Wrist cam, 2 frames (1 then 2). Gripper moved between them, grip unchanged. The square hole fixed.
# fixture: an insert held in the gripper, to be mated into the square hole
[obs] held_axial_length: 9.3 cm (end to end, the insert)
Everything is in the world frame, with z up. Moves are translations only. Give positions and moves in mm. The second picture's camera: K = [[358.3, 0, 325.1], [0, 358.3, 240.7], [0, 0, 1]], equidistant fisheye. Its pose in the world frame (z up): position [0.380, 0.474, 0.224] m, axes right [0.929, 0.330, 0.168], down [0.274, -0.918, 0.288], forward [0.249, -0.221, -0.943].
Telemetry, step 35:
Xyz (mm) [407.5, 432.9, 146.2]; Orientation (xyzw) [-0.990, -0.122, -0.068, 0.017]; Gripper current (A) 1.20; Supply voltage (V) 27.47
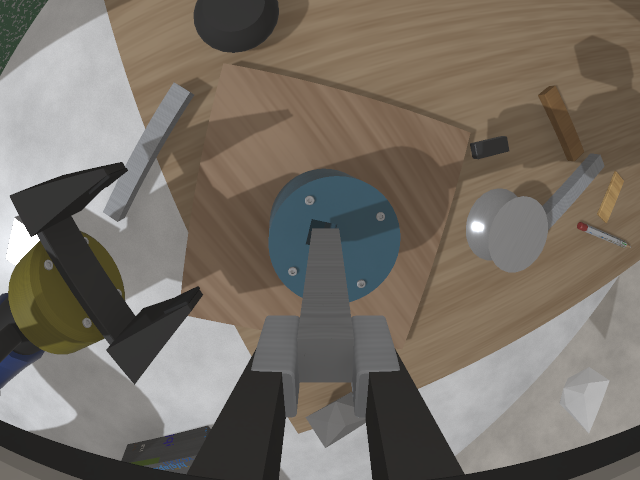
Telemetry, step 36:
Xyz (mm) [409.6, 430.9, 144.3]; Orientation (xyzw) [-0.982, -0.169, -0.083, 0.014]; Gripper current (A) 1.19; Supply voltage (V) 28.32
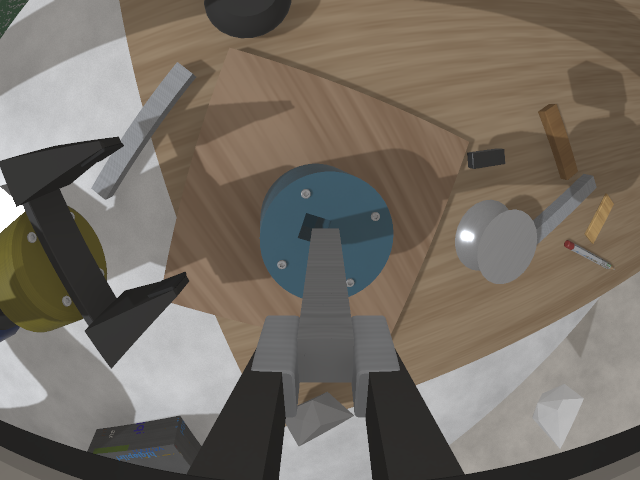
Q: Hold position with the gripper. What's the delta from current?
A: [0.0, 0.0, 0.0]
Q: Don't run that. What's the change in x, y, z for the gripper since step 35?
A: [2.1, -2.0, -1.9]
